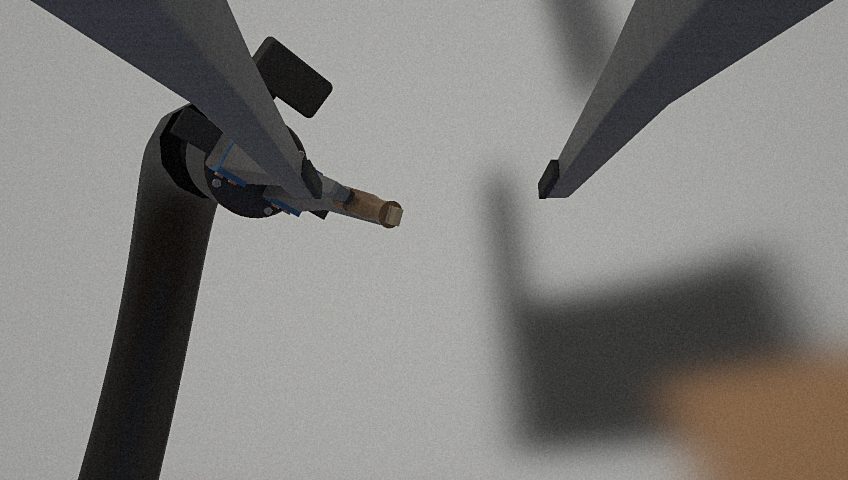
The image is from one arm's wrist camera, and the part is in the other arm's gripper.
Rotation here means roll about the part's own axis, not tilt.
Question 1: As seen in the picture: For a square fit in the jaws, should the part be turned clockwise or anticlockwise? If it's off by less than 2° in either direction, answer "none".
clockwise

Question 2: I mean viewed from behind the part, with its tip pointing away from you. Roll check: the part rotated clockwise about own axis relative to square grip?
yes

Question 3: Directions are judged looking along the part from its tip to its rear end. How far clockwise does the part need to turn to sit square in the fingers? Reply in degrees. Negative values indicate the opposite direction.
16.4
